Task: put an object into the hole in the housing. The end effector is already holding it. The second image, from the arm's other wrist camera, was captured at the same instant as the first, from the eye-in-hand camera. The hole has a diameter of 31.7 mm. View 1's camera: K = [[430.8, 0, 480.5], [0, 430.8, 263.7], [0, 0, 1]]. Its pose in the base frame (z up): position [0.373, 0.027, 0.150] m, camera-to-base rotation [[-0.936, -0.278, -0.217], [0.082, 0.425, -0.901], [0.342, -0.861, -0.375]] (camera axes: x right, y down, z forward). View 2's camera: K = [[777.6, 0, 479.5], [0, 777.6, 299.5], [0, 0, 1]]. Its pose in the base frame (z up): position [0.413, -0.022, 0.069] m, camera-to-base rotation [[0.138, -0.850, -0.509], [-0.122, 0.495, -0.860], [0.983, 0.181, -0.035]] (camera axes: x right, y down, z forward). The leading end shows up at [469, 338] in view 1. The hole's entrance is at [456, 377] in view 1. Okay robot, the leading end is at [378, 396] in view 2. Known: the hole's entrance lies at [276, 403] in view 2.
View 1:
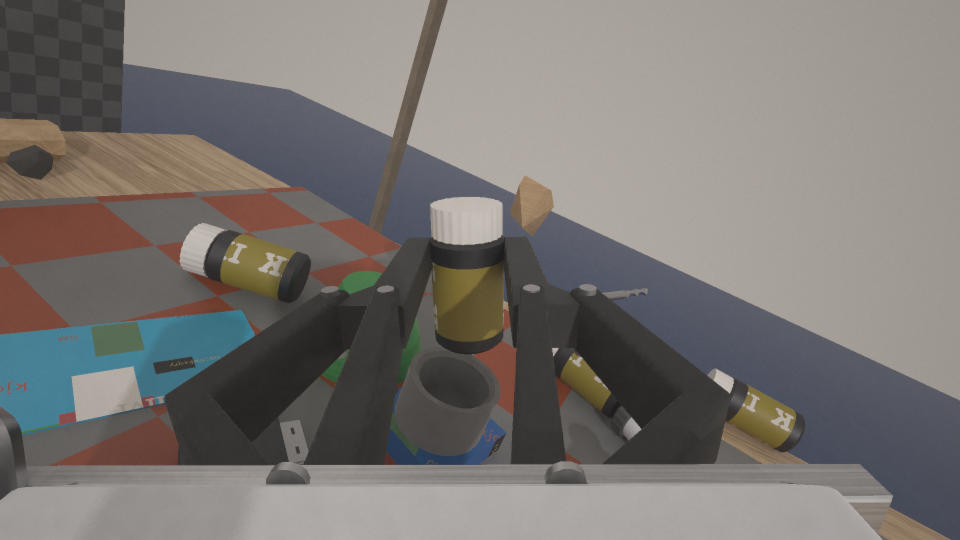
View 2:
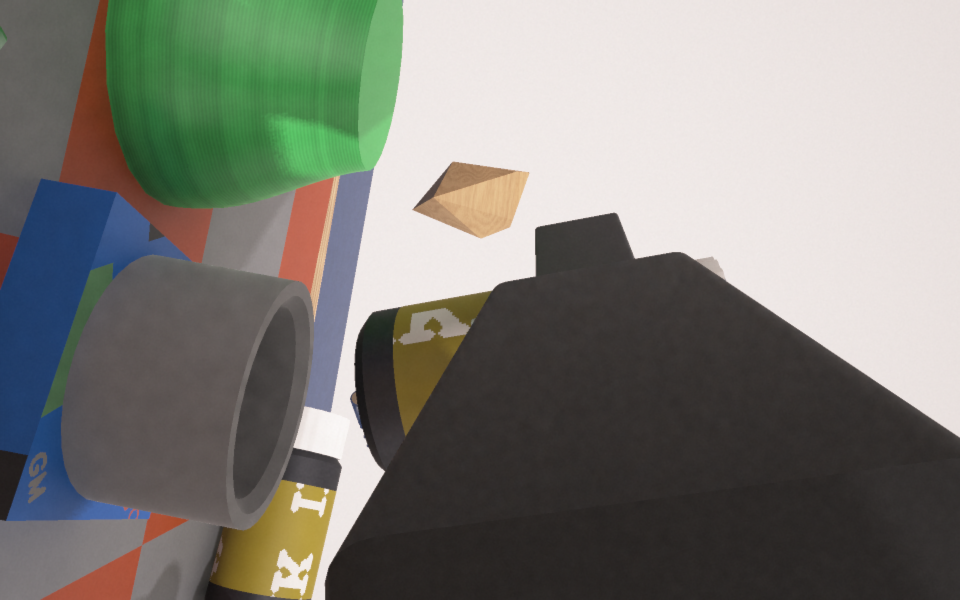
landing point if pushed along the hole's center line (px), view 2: [291, 380]
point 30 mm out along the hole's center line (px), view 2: [456, 437]
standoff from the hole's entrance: 15.4 mm
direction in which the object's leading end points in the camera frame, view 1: [0.01, 0.94, 0.34]
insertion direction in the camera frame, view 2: [-0.98, -0.18, 0.03]
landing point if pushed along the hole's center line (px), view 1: [458, 366]
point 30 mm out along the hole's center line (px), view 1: [480, 320]

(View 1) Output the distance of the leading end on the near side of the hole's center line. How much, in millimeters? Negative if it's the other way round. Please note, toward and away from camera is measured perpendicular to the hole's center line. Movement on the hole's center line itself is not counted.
-7.9

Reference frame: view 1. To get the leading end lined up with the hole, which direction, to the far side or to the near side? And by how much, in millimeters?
near side, 7.9 mm
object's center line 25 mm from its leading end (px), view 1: [468, 285]
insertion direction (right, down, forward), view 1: [-0.34, 0.86, 0.38]

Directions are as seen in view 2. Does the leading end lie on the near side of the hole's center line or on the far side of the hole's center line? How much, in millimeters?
far side, 6.7 mm
